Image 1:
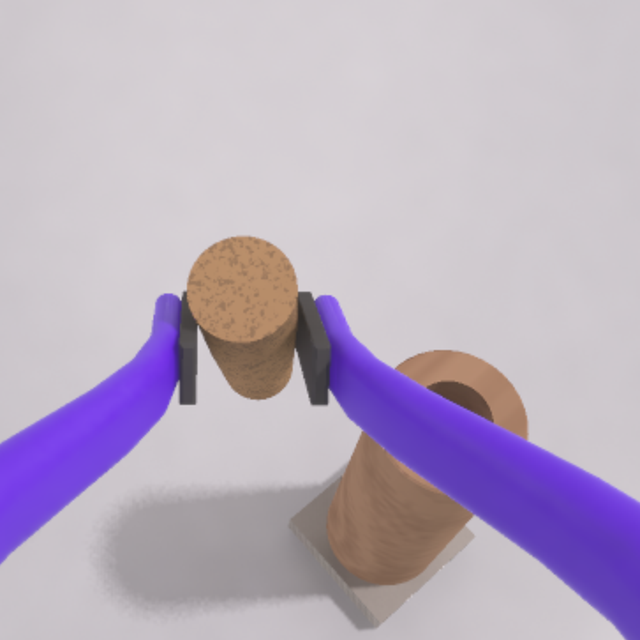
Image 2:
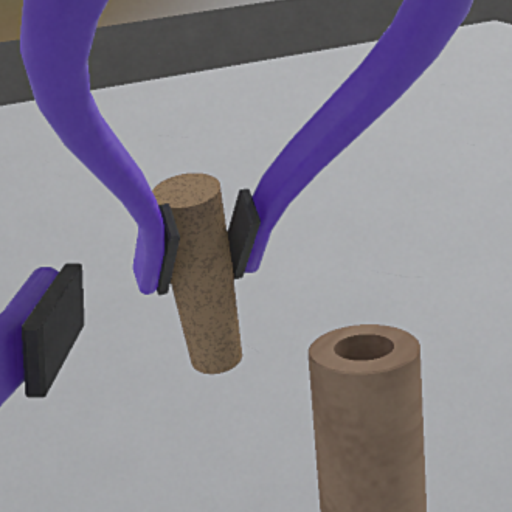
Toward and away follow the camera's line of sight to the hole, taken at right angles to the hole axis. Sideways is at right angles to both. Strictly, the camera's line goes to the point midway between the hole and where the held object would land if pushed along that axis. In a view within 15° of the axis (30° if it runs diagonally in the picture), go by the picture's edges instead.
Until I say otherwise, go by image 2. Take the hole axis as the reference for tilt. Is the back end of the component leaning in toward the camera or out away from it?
toward
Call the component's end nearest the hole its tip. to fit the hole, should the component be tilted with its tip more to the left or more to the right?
left
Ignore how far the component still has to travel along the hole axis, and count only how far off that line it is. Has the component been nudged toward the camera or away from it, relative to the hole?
Toward it
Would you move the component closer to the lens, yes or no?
No
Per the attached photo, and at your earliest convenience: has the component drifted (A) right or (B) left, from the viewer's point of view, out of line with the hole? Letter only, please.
B
